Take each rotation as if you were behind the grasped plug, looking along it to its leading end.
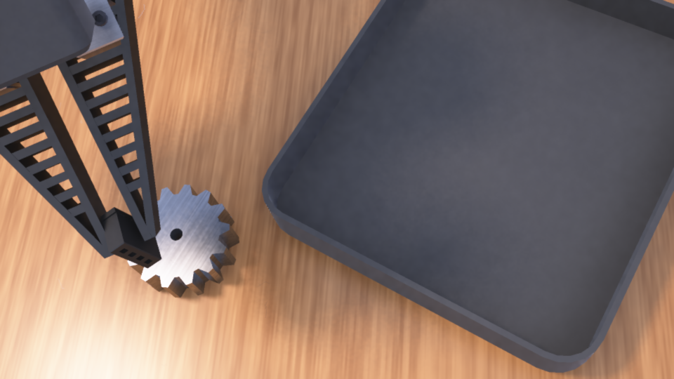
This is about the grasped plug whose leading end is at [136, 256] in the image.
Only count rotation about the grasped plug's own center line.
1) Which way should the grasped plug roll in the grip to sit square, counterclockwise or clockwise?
Counterclockwise
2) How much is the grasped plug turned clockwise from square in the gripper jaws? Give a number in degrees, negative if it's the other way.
17.6
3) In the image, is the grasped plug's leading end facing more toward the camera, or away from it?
Toward
